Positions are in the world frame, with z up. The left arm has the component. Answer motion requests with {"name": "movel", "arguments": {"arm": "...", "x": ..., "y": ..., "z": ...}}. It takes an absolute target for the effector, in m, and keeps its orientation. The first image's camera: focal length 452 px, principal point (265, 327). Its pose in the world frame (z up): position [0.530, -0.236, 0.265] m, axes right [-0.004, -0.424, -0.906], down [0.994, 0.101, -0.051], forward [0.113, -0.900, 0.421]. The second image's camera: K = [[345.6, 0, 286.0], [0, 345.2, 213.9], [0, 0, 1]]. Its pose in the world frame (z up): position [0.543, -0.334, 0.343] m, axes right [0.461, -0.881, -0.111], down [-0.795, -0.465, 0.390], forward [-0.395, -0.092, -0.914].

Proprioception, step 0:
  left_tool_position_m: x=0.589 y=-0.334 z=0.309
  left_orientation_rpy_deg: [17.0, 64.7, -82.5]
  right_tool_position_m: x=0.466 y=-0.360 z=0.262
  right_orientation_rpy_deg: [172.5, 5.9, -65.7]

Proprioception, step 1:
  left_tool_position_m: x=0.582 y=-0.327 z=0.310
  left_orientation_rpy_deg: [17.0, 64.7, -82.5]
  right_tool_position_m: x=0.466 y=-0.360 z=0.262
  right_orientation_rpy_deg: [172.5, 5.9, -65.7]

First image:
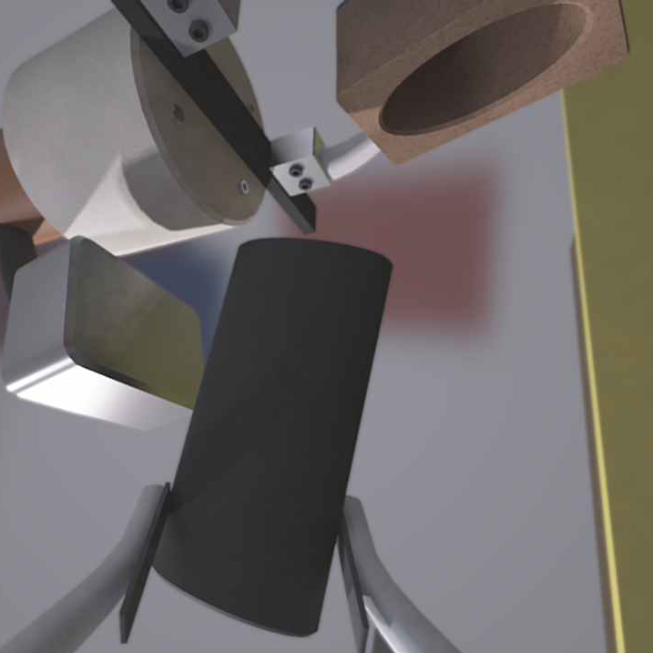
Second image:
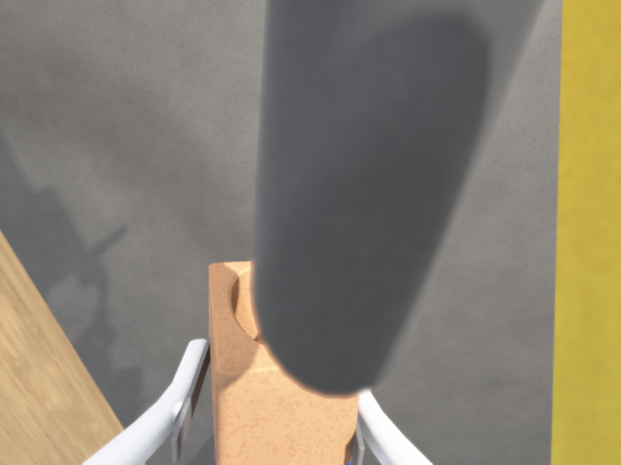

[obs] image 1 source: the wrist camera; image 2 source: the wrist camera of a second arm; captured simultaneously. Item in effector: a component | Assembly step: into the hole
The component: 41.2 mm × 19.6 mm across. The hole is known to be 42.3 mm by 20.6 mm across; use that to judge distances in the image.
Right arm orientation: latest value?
[172.5, 5.9, -65.7]
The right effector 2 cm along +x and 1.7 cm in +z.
{"name": "movel", "arguments": {"arm": "right", "x": 0.486, "y": -0.360, "z": 0.279}}
